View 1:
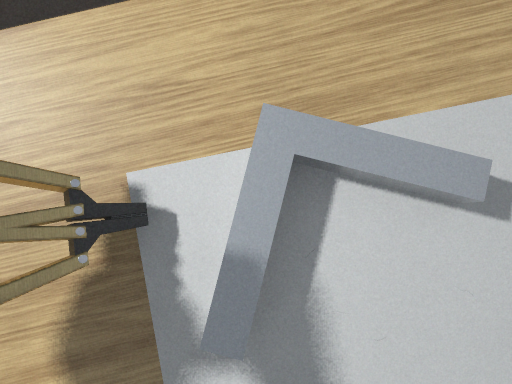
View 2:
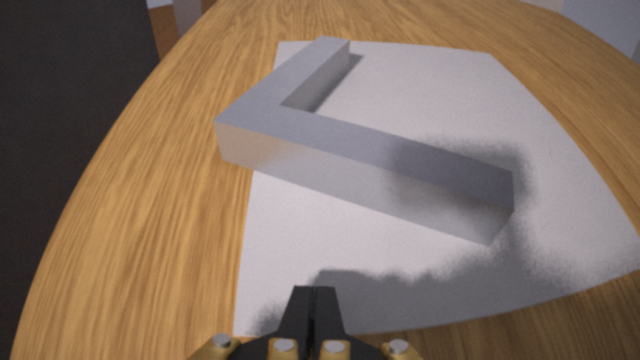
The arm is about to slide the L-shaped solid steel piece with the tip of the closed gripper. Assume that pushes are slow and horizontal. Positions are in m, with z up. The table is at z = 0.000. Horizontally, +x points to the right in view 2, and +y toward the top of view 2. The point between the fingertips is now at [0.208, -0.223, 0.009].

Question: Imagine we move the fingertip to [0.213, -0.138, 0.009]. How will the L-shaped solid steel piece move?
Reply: It slides along with almost no turn.

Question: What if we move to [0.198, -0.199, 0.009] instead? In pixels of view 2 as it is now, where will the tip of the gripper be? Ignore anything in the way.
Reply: [289, 247]
